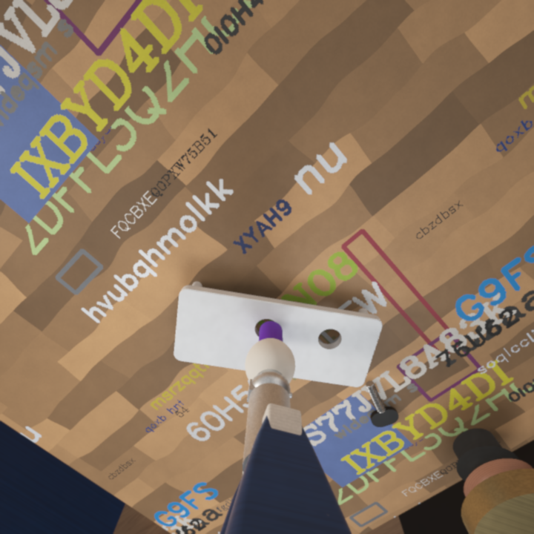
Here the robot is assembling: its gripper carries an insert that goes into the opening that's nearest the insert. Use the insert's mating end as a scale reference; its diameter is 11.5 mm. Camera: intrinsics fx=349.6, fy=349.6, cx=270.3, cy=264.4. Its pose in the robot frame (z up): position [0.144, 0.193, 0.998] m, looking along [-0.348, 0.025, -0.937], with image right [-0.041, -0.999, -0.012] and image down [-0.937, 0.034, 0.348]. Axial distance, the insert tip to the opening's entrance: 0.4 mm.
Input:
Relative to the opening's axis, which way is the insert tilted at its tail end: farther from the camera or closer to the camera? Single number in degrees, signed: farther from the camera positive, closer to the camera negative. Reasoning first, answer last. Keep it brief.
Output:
If it were straight, the insert would be seen about 31° from end-on
It's seen about 31° from end-on
Its tail end leans 31 - 31 = 0°
Answer: 0

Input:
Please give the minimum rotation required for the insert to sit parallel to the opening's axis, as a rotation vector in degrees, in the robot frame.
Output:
[0, 0, 0]

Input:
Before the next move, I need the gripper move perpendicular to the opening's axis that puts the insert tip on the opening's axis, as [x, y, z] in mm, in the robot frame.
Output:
[0.6, 2.1, 0.0]

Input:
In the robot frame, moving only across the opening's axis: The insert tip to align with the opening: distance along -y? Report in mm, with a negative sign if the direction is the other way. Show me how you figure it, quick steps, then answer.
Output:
Move right ≈ -2.2 mm, along [-0.07, -1.00, 0.00]
Move farther from the camera ≈ -0.5 mm, along [-1.00, 0.07, 0.00]
y: -2.2 × -1.0 + -0.5 × 0.07 = 2.2 mm
Answer: -2.2

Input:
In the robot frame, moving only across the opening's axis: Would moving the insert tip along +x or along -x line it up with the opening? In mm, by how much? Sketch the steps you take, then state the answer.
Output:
Move right ≈ -2.2 mm, along [-0.07, -1.00, 0.00]
Move farther from the camera ≈ -0.5 mm, along [-1.00, 0.07, 0.00]
x: -2.2 × -0.07 + -0.5 × -1.0 = 0.7 mm
Answer: 0.7 mm +x

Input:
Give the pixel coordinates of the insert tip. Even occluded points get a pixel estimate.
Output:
(270, 330)

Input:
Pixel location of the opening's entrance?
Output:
(266, 329)

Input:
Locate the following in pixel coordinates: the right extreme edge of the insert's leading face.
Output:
(281, 331)

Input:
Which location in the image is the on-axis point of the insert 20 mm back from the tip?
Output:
(270, 354)

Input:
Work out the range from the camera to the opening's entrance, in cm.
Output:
17.8 cm

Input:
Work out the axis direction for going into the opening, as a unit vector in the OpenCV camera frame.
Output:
[0.01, -0.35, 0.94]

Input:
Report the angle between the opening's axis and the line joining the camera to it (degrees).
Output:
31

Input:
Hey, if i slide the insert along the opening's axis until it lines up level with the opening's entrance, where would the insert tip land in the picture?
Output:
(270, 330)

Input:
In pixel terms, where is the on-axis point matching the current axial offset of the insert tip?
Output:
(266, 329)

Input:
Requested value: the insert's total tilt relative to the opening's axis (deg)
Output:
0
